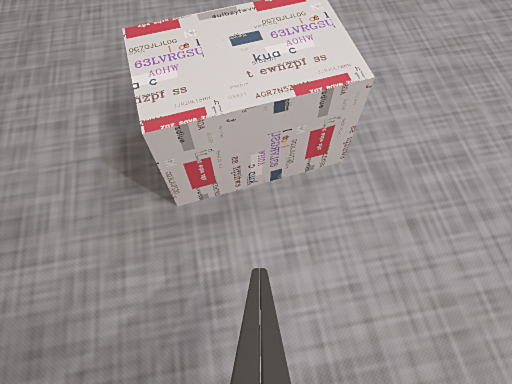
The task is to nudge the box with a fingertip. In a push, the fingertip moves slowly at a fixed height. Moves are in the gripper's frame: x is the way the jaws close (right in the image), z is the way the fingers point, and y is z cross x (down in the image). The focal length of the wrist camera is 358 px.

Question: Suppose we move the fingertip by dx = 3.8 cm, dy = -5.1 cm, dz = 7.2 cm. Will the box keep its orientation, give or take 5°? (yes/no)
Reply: no

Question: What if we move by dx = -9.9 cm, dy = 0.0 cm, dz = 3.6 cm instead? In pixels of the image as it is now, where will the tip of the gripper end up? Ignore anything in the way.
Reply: [34, 221]

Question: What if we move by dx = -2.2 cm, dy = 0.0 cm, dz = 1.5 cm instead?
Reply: [203, 248]

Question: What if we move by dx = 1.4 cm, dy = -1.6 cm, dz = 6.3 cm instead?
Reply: [288, 160]

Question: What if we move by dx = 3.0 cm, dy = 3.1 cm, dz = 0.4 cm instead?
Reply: [336, 327]

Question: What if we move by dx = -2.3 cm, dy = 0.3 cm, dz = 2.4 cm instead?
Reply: [204, 241]
